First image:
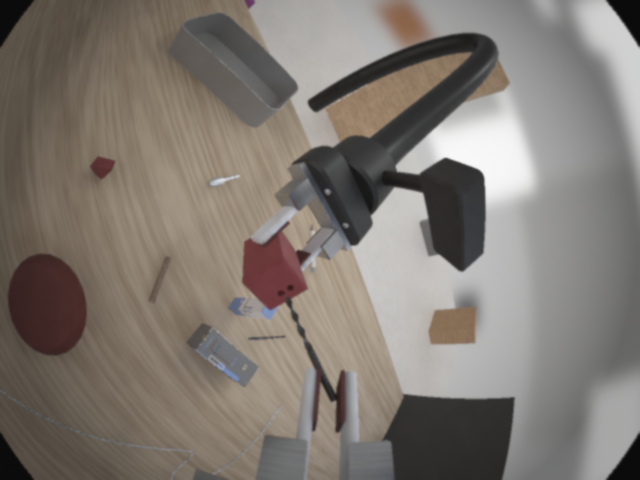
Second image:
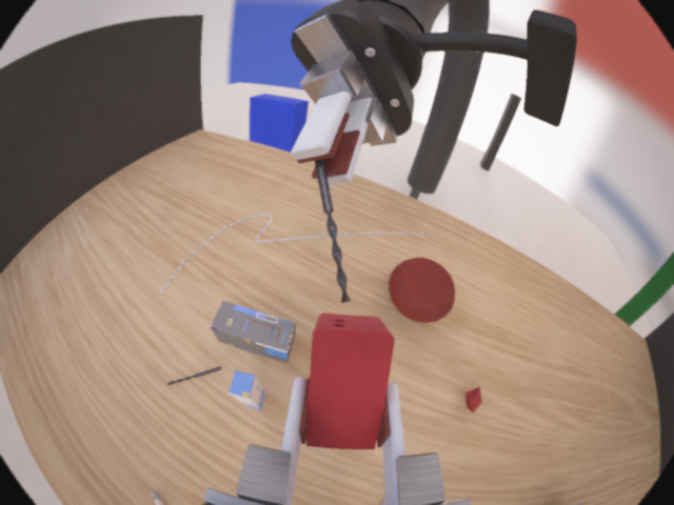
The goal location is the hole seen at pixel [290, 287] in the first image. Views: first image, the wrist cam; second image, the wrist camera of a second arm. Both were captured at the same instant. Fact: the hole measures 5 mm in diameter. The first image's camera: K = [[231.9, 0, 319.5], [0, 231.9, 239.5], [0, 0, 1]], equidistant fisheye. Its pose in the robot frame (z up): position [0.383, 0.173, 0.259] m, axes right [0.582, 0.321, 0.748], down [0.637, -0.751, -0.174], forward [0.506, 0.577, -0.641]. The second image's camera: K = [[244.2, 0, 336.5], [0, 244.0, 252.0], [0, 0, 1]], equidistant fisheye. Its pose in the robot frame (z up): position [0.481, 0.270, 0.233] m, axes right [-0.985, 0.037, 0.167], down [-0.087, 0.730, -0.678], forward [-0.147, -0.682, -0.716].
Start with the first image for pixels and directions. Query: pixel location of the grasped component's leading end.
(287, 297)
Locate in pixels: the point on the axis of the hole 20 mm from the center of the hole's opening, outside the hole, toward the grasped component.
(296, 309)
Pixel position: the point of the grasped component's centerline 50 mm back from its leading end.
(320, 372)
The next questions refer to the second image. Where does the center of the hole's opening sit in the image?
(339, 325)
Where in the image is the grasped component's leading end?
(346, 301)
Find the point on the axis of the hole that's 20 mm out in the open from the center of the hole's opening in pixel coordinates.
(343, 275)
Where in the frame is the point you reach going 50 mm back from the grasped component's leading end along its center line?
(323, 180)
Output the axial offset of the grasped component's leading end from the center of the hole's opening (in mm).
9.2 mm
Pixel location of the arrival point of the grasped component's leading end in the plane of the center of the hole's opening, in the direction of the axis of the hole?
(344, 323)
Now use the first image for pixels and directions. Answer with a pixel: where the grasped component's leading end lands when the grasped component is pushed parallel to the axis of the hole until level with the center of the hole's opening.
(285, 288)
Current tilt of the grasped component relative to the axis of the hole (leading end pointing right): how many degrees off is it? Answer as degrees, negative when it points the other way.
-8
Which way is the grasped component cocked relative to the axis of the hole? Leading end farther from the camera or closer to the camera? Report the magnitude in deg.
closer, 14 degrees
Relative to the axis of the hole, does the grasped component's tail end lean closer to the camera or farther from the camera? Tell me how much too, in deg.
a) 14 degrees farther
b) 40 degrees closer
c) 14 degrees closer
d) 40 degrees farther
a
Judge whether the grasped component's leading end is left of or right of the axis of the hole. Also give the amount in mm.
left, 3.5 mm
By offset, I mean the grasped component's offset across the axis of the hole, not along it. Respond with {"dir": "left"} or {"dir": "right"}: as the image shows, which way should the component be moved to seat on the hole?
{"dir": "right"}
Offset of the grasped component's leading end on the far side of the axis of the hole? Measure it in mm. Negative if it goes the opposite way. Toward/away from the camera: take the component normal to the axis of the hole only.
-0.5
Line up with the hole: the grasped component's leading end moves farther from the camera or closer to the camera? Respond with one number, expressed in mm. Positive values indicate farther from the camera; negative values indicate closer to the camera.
0.5
